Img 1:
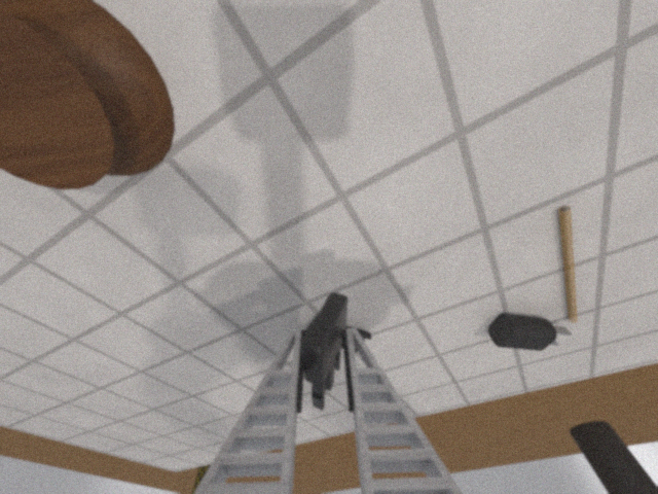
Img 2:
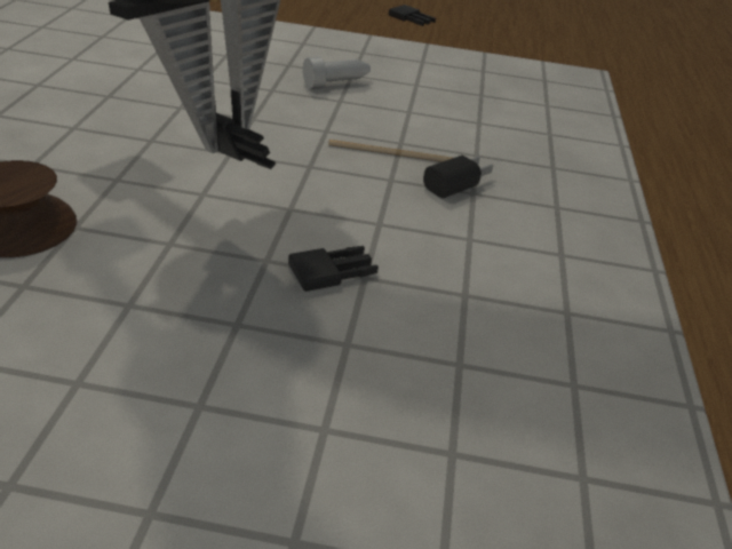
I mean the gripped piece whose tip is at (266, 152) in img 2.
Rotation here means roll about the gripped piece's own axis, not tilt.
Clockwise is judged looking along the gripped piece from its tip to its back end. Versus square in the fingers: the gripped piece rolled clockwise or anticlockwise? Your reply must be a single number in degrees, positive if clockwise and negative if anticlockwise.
-24.0

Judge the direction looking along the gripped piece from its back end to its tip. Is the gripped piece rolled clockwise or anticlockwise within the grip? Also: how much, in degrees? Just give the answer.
Clockwise, 24.0 degrees

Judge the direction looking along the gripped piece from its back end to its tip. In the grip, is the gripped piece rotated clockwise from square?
Yes
